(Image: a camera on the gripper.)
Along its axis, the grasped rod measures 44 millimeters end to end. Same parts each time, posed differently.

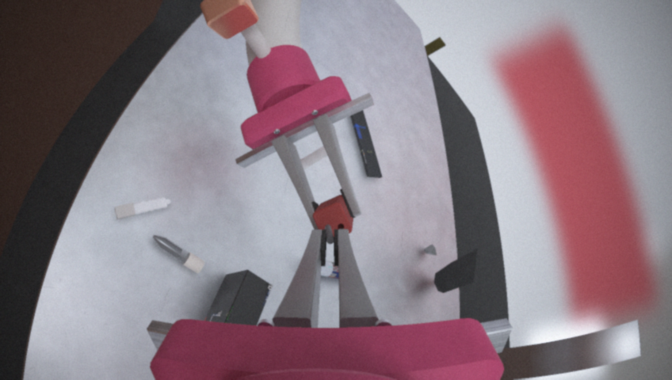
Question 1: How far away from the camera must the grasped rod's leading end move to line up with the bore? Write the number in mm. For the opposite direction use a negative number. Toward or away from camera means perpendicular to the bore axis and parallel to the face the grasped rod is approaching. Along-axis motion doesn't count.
-3
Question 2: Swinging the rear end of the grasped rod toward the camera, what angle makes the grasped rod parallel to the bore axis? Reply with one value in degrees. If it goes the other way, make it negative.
-9
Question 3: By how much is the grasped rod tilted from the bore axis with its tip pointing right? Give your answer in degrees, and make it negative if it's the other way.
-6
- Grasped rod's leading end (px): (327, 227)
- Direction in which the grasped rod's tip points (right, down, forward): [-0.06, -0.03, 1.00]

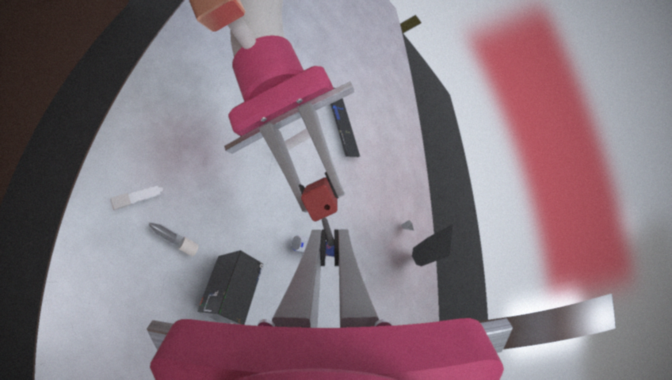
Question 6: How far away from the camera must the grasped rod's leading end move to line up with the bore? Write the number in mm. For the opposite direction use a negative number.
-3
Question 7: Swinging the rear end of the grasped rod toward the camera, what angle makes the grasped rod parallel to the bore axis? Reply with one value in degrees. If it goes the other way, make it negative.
-4
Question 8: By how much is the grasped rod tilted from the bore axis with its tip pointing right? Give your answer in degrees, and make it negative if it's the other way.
-6
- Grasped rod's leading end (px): (324, 220)
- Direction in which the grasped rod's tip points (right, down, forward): [-0.11, -0.17, 0.98]

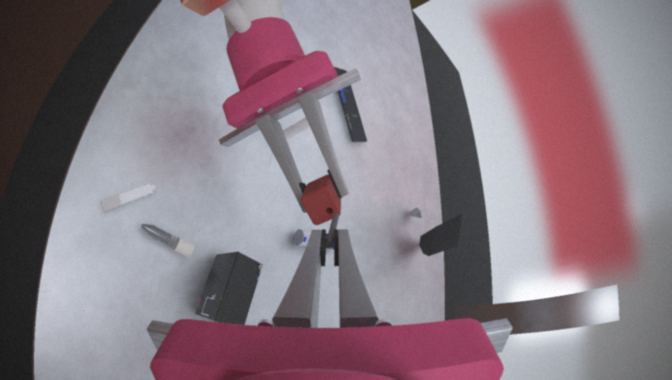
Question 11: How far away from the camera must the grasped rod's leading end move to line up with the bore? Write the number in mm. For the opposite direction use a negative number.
-2
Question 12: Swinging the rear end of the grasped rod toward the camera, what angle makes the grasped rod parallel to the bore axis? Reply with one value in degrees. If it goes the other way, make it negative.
-2
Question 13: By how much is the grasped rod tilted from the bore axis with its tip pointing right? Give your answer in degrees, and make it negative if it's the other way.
+4
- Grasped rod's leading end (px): (336, 215)
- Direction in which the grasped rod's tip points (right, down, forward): [0.09, -0.26, 0.96]

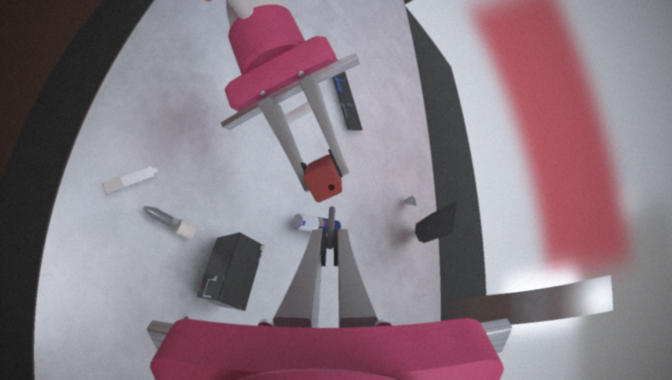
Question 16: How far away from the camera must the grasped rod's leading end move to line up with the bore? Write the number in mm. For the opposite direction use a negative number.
-10
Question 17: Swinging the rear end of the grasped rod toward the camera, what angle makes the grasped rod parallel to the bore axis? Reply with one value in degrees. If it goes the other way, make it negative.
+4
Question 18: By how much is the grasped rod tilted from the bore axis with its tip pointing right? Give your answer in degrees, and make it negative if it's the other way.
+1
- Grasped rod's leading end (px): (332, 208)
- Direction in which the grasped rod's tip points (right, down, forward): [0.02, -0.39, 0.92]

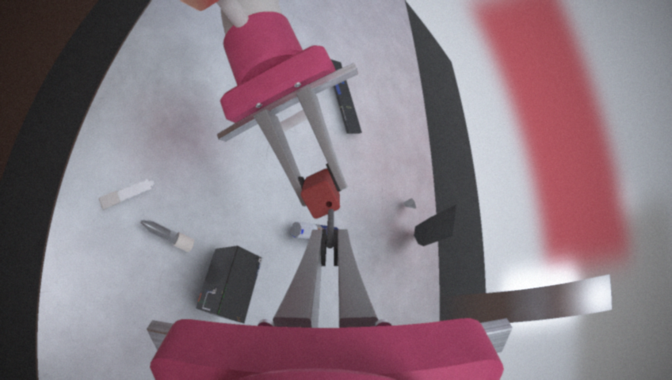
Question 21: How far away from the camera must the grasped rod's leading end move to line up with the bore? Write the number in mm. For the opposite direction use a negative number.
-2
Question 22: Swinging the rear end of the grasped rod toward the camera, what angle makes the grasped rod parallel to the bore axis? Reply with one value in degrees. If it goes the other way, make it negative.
0
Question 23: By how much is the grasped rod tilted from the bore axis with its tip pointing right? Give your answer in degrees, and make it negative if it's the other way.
0
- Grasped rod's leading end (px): (331, 211)
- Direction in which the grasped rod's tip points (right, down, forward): [0.00, -0.34, 0.94]

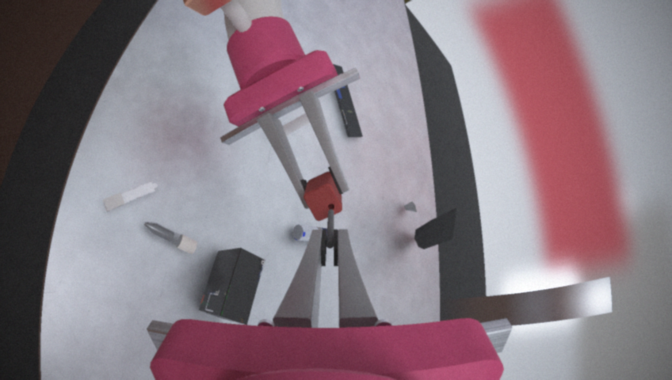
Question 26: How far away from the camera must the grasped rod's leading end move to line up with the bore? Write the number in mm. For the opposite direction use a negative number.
0
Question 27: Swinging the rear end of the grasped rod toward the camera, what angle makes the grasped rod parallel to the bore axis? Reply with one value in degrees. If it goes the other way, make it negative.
0
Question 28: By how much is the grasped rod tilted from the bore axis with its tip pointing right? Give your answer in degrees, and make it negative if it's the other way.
0
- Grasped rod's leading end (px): (331, 212)
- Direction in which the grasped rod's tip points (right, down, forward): [0.00, -0.32, 0.95]

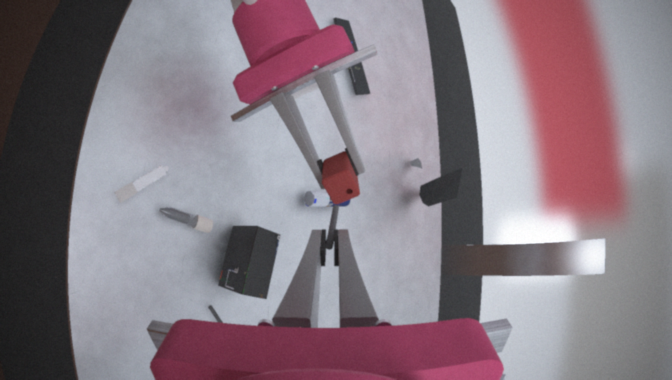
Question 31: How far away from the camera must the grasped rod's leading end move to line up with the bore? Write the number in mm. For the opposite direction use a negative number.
-2
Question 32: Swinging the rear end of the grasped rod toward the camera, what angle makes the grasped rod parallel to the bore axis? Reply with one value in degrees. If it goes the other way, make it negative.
-7
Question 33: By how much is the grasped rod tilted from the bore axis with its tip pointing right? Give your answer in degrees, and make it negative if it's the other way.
+5
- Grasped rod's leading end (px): (335, 207)
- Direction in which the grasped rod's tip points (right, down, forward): [0.08, -0.41, 0.91]

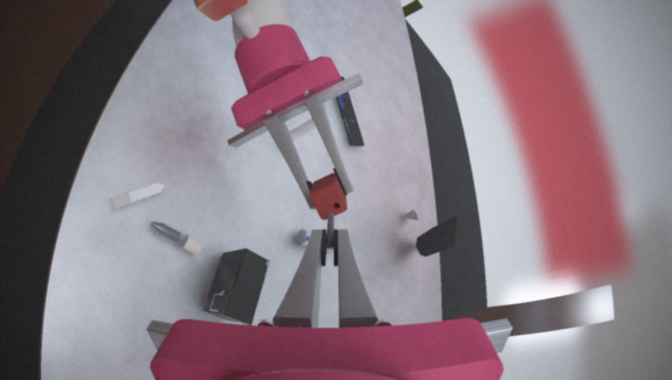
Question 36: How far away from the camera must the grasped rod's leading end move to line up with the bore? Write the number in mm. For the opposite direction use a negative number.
-1
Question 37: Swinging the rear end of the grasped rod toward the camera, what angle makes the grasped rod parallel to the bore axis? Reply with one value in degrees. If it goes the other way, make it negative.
0
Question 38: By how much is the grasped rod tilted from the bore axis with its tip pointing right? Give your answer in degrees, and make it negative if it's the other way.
0
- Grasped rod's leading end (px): (331, 214)
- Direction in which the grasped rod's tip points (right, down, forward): [0.00, -0.28, 0.96]
